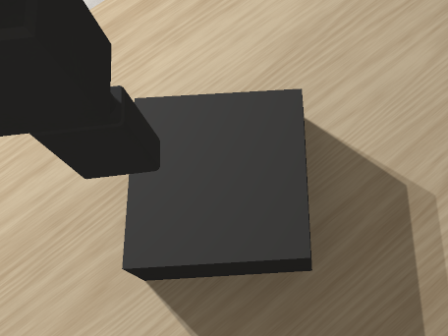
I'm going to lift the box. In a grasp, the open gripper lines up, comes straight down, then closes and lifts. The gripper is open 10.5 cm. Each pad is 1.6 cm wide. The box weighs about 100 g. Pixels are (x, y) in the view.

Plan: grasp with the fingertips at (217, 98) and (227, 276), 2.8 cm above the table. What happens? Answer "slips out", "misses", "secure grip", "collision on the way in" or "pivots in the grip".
secure grip
